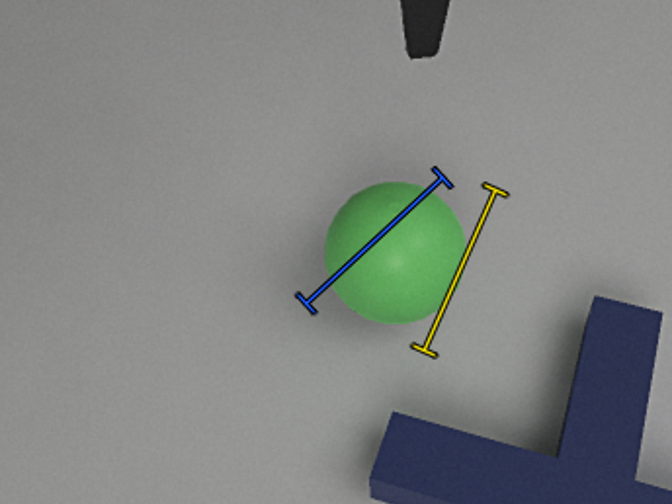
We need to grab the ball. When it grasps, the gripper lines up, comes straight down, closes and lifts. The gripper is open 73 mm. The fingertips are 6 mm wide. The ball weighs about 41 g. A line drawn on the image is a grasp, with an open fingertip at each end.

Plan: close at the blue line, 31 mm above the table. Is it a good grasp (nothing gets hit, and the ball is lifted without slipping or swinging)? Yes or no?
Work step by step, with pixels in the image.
Open fingertips: (306, 303) and (442, 177)
Way in: clear.
The fingers overlap it by 20 mm from their tips.
Width at the pads: 47 mm
Once gripped, the pads press on it about 15° from head-on.
Weight: about 41 g
Center of mass: (395, 253), 7 mm horizontally from the middle of where it's gripped
The pads can hold that.
Answer: Yes
